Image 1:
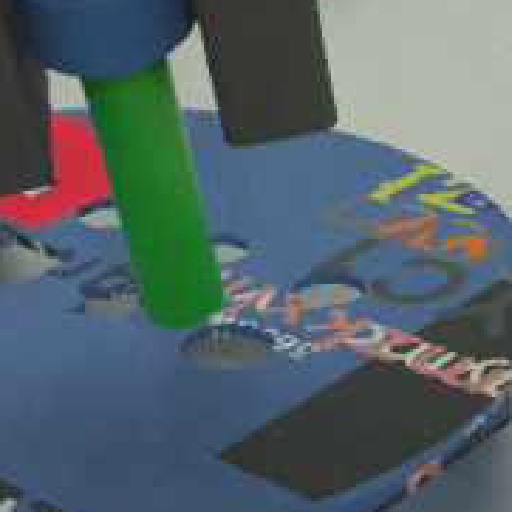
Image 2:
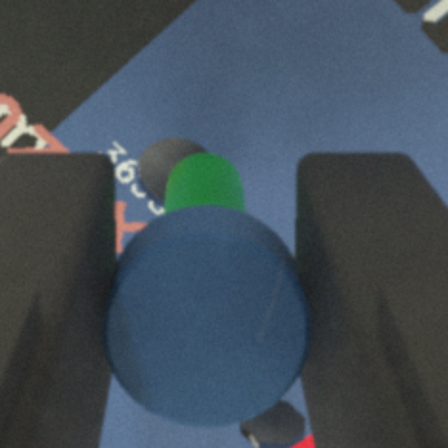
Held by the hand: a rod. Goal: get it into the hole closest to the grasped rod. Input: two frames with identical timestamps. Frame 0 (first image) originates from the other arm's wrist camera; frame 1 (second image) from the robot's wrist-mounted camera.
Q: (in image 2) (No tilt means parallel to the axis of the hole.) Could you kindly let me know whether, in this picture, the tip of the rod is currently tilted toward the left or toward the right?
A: The tip is tilted toward the left.
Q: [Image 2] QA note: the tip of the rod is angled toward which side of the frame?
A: Left
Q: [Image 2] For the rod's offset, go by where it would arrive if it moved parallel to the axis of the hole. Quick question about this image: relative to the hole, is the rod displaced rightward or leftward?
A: It's displaced rightward.
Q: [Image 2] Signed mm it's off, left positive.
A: -3.7 mm
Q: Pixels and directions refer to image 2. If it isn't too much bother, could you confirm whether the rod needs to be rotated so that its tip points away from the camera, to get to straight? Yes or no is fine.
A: No
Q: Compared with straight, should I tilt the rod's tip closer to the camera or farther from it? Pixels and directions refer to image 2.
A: Closer to the camera.
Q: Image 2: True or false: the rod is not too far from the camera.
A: True
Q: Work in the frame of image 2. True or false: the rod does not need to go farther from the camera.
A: False
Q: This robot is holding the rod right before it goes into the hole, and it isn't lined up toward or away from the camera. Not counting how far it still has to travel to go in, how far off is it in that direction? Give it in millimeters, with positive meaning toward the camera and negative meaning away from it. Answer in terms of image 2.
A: +3.5 mm
